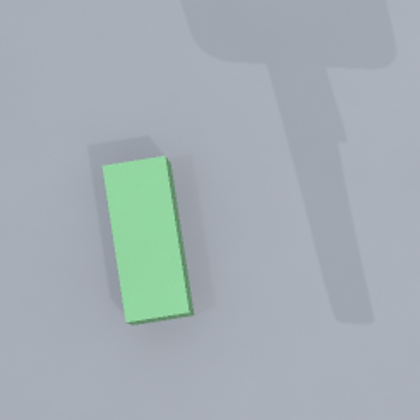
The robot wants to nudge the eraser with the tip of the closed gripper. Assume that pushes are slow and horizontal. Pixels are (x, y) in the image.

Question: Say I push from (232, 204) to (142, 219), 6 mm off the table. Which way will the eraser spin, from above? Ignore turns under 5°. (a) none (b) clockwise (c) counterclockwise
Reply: c
